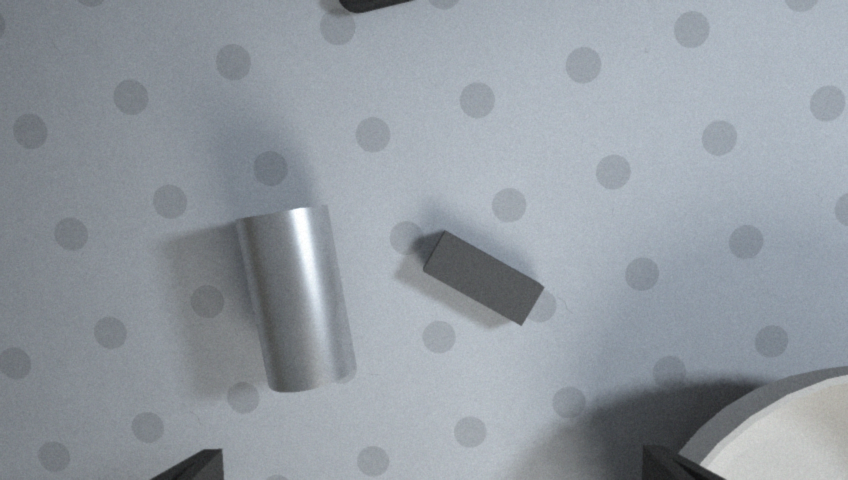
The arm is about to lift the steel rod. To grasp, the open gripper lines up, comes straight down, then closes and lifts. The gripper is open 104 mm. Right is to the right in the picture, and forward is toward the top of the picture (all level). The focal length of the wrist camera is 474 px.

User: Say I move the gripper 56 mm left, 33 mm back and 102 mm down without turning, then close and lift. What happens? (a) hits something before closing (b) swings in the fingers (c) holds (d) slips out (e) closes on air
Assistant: e
